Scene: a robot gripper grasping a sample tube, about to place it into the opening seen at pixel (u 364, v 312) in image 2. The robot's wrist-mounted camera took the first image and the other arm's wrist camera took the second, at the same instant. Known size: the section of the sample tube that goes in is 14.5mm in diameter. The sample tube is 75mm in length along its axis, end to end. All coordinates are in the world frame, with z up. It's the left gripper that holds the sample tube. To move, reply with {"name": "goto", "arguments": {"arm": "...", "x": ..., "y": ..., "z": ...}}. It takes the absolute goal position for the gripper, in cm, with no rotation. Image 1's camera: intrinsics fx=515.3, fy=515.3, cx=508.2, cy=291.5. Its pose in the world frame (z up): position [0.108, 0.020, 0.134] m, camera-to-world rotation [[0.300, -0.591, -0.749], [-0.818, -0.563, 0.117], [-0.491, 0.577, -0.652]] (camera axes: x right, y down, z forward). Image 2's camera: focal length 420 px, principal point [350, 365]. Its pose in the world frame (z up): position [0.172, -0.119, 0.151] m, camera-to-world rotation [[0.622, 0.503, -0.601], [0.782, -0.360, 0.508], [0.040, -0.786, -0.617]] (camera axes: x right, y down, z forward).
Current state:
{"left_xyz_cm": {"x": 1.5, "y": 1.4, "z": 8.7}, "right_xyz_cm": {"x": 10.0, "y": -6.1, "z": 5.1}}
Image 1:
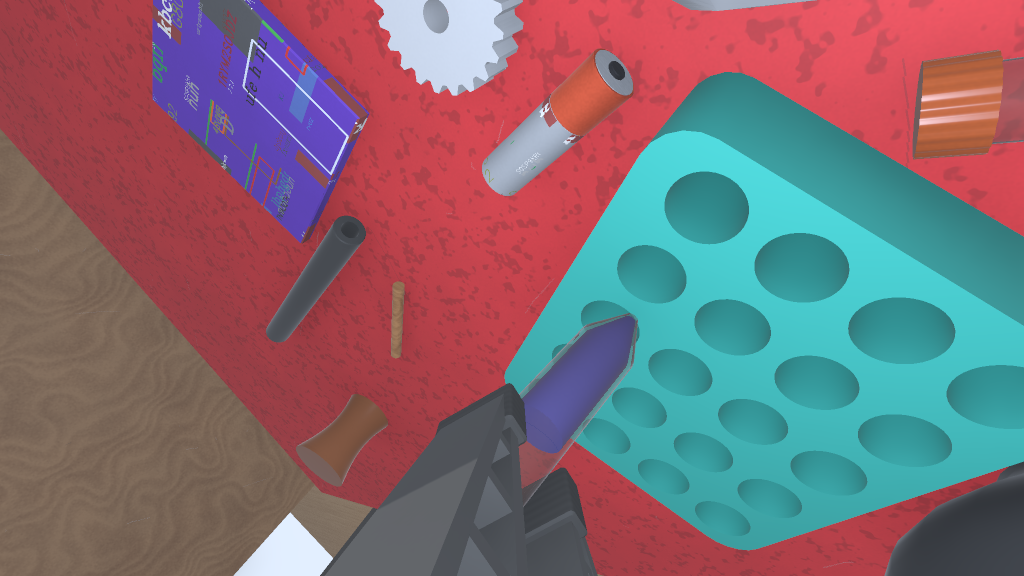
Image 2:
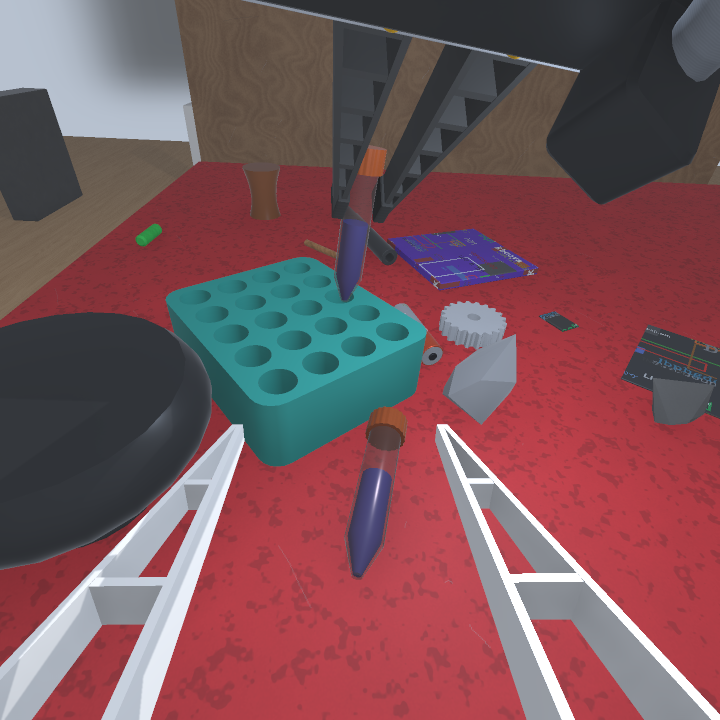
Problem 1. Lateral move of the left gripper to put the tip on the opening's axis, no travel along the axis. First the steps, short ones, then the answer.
Now at {"x": 1.5, "y": 1.4, "z": 8.7}
Move by {"x": 1.3, "y": 0.3, "z": 0.0}
x: 1.5 + 1.3 = 2.8
y: 1.4 + 0.3 = 1.7
z: 8.7 + 0.0 = 8.7
Final answer: {"name": "goto", "arguments": {"arm": "left", "x": 2.8, "y": 1.7, "z": 8.7}}
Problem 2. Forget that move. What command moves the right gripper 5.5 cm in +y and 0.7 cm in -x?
{"name": "goto", "arguments": {"arm": "right", "x": 9.3, "y": -0.6, "z": 5.1}}
